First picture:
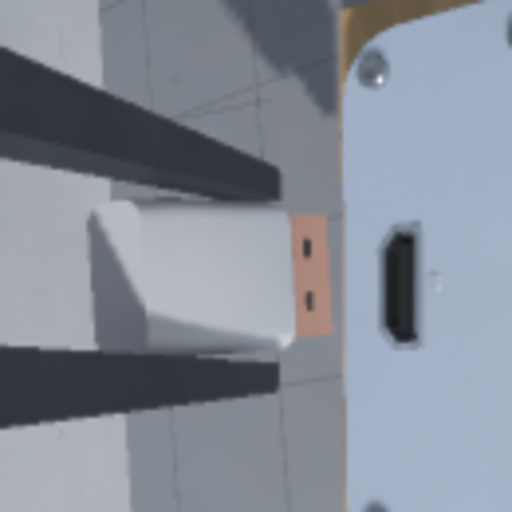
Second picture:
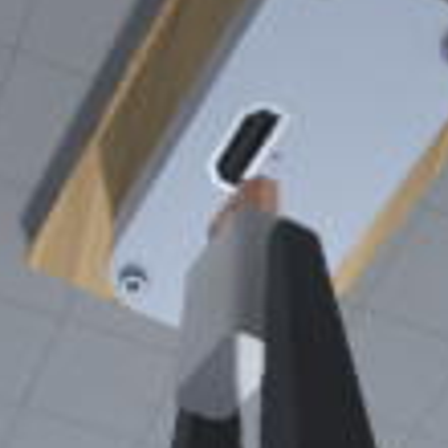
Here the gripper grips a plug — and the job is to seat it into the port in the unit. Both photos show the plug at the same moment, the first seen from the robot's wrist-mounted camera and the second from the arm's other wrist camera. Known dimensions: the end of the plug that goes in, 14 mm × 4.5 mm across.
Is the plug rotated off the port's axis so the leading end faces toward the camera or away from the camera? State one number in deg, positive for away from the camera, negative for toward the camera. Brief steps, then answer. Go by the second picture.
If it were straight, the plug would be seen about 34° from end-on
It's seen about 40° from end-on
Its tail end leans 40 - 34 = 6° away from the camera, so its leading end points toward the camera
=> -6
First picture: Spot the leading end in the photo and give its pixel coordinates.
x=315, y=276
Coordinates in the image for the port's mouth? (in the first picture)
x=400, y=286
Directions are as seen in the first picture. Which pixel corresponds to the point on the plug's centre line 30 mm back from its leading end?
x=133, y=280
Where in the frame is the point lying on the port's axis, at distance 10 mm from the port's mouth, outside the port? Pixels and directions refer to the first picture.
x=354, y=280
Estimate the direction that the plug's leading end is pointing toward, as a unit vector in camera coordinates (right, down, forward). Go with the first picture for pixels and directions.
[0.66, -0.09, 0.74]
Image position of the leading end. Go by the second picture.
x=239, y=207
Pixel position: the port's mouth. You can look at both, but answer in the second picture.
x=244, y=146
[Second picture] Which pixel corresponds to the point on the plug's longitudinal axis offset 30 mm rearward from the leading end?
x=227, y=364
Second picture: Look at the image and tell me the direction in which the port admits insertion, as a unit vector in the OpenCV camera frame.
[0.00, -0.60, 0.80]
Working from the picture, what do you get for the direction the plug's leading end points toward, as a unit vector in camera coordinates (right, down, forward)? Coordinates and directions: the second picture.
[0.05, -0.67, 0.74]
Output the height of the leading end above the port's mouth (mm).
16.9 mm
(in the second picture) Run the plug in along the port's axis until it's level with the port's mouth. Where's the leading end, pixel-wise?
x=240, y=144
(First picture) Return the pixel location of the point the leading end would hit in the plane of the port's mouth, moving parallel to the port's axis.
x=395, y=287
